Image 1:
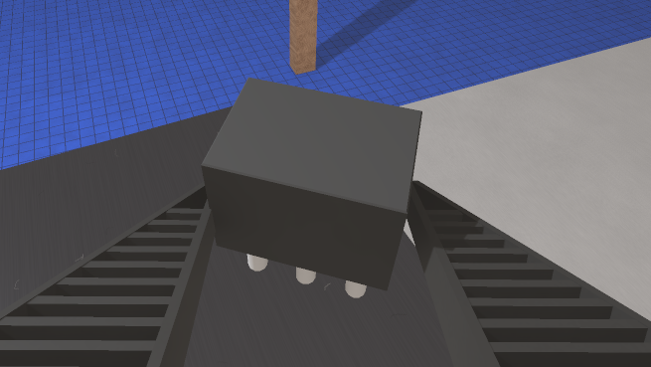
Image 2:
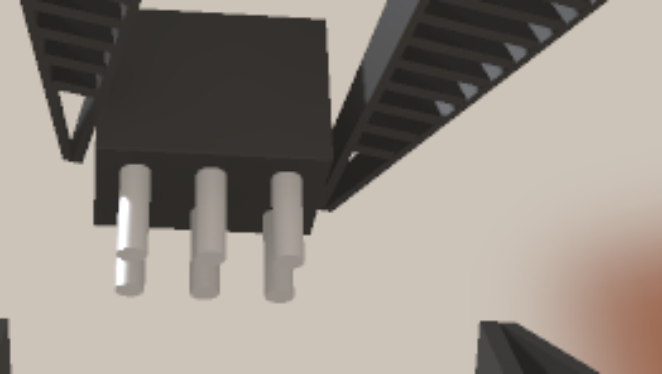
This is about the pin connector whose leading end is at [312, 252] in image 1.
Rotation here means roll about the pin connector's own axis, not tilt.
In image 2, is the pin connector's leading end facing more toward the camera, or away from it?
Toward

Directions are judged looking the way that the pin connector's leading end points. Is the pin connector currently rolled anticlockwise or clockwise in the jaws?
Clockwise
